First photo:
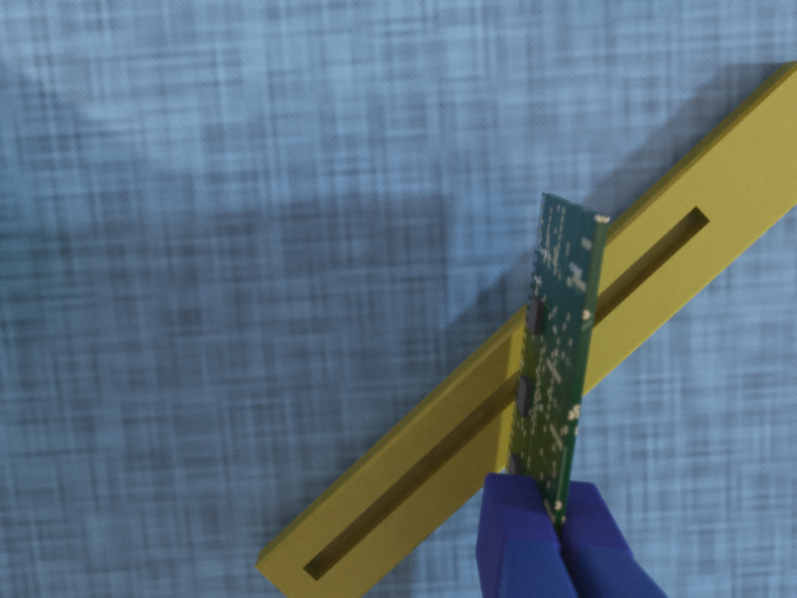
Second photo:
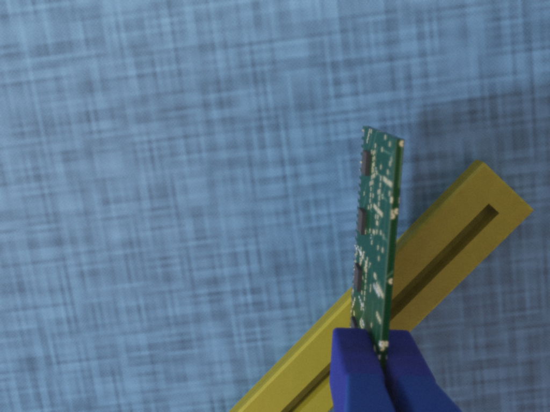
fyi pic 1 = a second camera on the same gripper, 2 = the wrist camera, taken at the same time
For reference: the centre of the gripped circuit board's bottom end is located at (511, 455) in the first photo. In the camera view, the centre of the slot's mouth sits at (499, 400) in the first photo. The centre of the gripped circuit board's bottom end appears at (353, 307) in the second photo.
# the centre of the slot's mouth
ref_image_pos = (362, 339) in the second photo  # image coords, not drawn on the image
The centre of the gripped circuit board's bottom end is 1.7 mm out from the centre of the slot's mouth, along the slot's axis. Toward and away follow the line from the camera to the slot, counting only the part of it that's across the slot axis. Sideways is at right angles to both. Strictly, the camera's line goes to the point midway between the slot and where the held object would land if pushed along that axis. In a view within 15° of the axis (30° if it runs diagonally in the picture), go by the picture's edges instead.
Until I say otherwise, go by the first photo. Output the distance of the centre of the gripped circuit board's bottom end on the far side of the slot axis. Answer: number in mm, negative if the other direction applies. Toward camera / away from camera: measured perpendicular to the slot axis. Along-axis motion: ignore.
10.1

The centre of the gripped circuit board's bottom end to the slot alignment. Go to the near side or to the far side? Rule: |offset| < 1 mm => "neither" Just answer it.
near side

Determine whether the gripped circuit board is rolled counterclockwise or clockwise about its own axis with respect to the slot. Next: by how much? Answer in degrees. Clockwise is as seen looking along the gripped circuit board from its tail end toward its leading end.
counterclockwise, 40 deg

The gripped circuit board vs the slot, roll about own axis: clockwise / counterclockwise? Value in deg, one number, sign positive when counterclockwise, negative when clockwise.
40

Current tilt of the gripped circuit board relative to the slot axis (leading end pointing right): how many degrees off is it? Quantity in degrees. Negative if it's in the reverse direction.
1

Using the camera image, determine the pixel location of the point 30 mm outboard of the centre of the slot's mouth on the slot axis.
(522, 458)

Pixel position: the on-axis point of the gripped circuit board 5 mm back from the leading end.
(514, 464)

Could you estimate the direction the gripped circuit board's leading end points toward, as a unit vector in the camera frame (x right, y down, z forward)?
[0.01, -0.18, 0.98]

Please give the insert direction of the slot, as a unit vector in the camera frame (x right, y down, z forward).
[-0.01, -0.18, 0.98]

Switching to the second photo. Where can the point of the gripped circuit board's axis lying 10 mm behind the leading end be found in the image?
(358, 321)

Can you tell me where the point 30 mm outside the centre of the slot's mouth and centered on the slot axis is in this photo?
(378, 392)

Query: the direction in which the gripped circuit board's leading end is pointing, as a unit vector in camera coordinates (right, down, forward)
[0.01, -0.18, 0.98]

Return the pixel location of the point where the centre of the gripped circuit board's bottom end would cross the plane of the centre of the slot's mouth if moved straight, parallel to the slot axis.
(352, 305)

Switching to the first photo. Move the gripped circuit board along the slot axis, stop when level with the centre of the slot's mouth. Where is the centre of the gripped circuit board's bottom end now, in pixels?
(510, 451)
